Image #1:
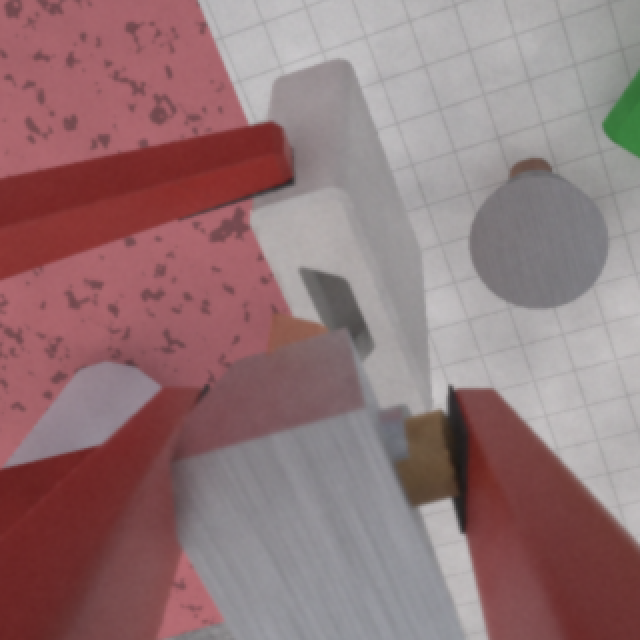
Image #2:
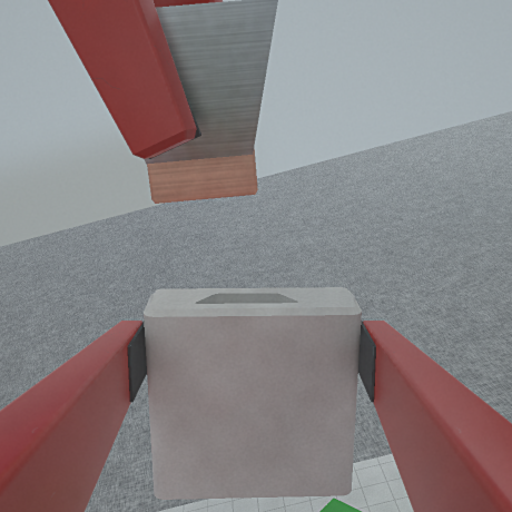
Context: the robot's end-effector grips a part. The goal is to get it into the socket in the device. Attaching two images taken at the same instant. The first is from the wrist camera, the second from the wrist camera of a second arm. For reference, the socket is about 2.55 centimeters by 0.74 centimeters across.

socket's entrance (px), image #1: (342, 318)
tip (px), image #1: (322, 370)
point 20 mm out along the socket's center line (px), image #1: (339, 393)
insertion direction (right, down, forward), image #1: [0.00, -0.59, 0.81]
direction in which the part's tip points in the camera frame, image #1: [-0.01, -0.51, 0.86]
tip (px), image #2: (205, 197)
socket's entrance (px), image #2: (246, 298)
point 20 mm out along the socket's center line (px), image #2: (246, 220)
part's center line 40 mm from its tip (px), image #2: (186, 19)
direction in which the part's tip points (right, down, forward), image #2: [0.08, 0.96, 0.26]
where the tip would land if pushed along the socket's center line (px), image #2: (208, 297)
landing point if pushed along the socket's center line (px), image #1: (327, 274)

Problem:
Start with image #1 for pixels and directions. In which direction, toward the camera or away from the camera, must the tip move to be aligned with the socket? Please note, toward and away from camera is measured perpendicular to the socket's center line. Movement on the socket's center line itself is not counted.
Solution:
away

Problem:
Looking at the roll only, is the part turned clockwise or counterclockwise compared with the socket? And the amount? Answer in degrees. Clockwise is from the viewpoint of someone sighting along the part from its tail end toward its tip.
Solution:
0 degrees

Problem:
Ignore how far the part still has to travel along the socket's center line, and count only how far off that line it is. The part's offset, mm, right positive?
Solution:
-2.8 mm

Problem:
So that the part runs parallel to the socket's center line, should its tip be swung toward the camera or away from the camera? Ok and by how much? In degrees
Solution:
toward, 5 degrees

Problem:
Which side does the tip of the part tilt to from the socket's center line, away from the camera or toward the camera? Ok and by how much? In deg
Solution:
away, 5 degrees

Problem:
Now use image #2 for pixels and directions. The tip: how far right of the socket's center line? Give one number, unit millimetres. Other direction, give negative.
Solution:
-9.7

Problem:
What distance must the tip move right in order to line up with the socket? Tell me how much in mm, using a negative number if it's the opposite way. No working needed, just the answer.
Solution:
+9.7

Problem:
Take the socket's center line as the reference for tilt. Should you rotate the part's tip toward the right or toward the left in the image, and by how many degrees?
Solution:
Toward the left, 5°

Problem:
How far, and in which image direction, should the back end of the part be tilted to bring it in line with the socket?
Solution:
5° to the right

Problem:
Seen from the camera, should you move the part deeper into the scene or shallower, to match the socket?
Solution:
Shallower

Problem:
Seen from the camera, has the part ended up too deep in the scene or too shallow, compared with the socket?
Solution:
Too deep
